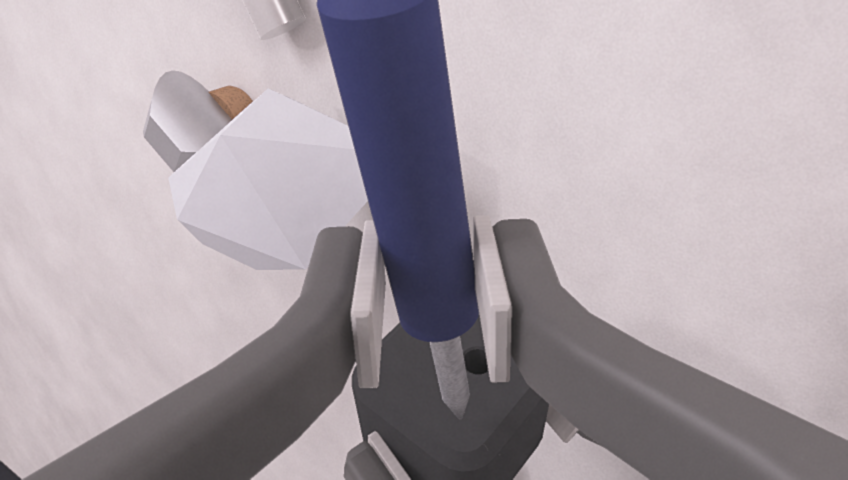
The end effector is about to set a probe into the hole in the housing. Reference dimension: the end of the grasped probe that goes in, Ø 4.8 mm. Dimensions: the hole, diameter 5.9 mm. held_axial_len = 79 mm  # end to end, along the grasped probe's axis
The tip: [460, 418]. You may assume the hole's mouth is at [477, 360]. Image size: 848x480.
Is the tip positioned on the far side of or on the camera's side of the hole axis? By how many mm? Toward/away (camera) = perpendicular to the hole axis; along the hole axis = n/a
camera's side, 15 mm
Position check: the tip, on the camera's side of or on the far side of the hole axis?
camera's side
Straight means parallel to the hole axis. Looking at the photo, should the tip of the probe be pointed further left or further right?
It should be pointed further left.
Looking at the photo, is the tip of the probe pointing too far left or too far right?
It's pointing too far right.
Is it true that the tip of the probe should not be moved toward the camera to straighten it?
Yes
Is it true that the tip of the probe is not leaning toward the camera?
No
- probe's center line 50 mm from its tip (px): [417, 201]
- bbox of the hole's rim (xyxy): [462, 347, 492, 373]
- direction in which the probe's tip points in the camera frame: [0.14, 0.74, 0.66]
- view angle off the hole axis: 34°
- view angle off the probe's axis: 33°
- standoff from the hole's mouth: 4 mm
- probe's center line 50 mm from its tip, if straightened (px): [462, 215]
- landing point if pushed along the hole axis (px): [460, 429]
